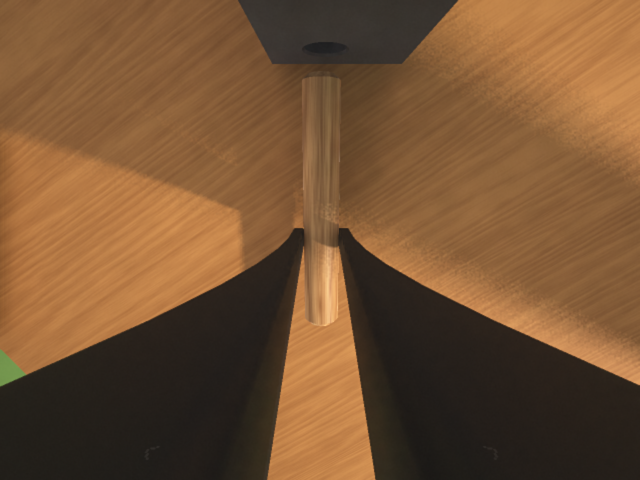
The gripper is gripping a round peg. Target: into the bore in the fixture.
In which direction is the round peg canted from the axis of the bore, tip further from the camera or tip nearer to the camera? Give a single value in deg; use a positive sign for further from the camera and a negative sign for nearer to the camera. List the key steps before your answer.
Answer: Tip at (321, 74)
50 mm back along its center line: (321, 218)
If it were straight, that would be at (321, 218)
The difference has a component of 0.0 px further from the camera
At about 0.51 px/mm, that's 0.0 / 0.51 = 0.0 mm
Its tail end leans asin(0.0 / 50) = 0° that way
So: 0

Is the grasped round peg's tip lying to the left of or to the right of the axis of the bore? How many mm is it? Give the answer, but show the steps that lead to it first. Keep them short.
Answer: Tip at (321, 74), bore at (325, 49)
Gap along the axis ≈ 7.2 mm
Pushed straight in, it lands at (321, 51)
Its miss has a component of 4.1 px to the left
Scale that way ≈ 2.99 px/mm
Offset = 4.1 / 2.99 = 1.4 mm
So: 1.4 mm left

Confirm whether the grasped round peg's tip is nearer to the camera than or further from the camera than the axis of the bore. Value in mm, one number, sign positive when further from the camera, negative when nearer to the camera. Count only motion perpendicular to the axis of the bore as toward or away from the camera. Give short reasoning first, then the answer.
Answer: Tip at (321, 74), bore at (325, 49)
Gap along the axis ≈ 7.2 mm
Pushed straight in, it lands at (321, 51)
Its miss has a component of 1.5 px further from the camera
Scale that way ≈ 0.94 px/mm
Offset = 1.5 / 0.94 = 1.6 mm
So: 1.6
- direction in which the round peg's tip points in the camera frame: [0.00, -0.97, -0.24]
